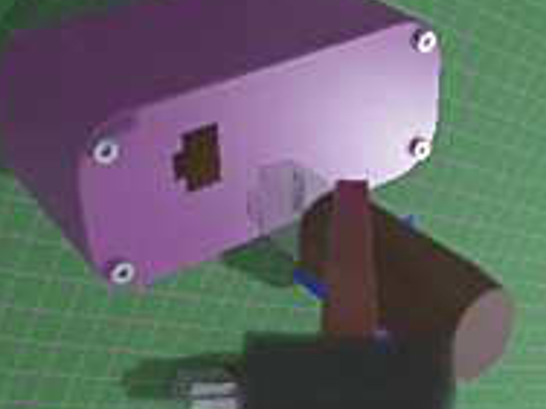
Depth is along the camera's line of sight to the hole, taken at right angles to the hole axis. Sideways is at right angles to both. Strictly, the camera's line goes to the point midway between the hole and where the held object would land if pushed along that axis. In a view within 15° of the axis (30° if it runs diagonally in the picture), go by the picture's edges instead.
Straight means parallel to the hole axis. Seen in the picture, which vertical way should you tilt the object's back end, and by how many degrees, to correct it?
Down, 2°
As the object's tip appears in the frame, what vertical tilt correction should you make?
Tip tilted up
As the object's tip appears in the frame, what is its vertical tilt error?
Tip tilted down
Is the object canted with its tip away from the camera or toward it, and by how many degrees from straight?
Tip away from the camera, 3°
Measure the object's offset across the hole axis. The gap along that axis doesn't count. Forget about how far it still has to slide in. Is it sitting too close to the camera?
No
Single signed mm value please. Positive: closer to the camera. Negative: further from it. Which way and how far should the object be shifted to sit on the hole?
2.9
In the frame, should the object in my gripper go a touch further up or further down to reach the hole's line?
down
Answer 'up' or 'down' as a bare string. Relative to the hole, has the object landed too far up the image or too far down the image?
up
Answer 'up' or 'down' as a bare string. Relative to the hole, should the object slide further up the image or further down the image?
down
